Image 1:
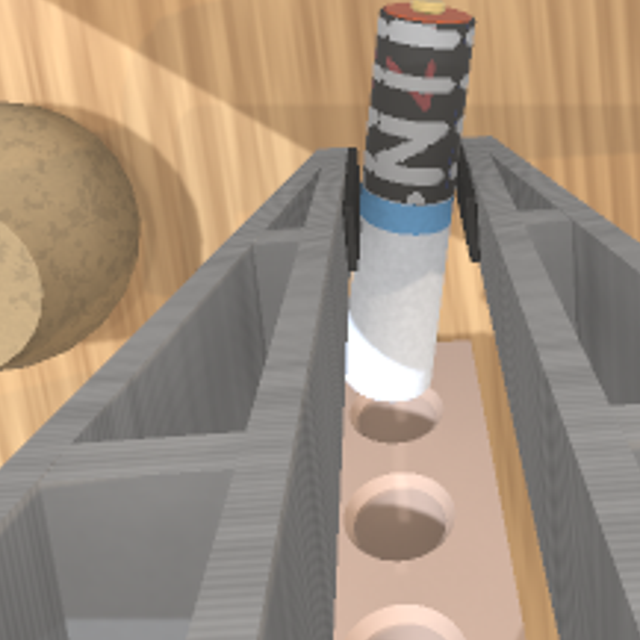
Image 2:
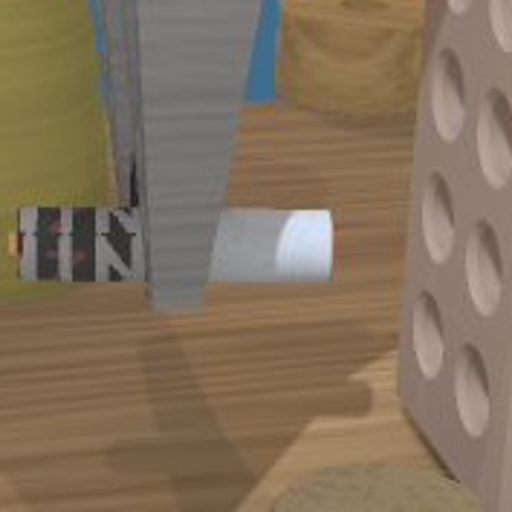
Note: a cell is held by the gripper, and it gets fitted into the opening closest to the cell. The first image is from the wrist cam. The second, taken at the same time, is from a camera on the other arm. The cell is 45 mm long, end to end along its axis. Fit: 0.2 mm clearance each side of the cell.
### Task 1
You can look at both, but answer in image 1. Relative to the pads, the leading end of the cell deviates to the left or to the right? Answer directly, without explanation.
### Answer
Left

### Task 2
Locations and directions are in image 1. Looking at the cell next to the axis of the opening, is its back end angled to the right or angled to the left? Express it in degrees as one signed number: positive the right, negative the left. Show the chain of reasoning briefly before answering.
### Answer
Leading end at (386, 375)
30 mm back along its center line: (413, 134)
If it were straight, that would be at (364, 134)
The difference has a component of 48.9 px to the right
At about 8.97 px/mm, that's 48.9 / 8.97 = 5.5 mm
Its back end leans asin(5.5 / 30) = 11° that way, so its leading end points to the left
Answer: 11

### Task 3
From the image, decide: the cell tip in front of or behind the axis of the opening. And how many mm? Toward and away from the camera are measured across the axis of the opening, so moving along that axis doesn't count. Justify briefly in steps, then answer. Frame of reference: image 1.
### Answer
Image 1: leading end at (386, 375), opening at (399, 514)
Image 2: leading end at (329, 246), opening at (437, 218)
Let g be the gap along the axis, d the offset away from image 1's camera, and s the offset to the right in image 1
s ≈ 0.0 mm
In image 1 it looks 14.1 mm out along the axis: 0.74 g + 0.67 d = 14.1
In image 2 it looks 3.1 mm across the axis (down is positive): 0.94 d - 0.34 s = 3.1
Solving: g = 16.1 mm, d = 3.3 mm
Answer: Behind, 3.3 mm
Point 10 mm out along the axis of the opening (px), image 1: (392, 439)
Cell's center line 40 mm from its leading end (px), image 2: (46, 243)
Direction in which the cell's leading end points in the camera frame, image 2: [1.00, 0.01, 0.07]
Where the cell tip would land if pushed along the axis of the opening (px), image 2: (436, 240)
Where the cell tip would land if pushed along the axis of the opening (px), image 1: (397, 492)

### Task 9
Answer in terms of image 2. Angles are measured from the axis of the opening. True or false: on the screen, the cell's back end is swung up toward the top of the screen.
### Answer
True

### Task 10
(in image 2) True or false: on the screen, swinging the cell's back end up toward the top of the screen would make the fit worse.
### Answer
True
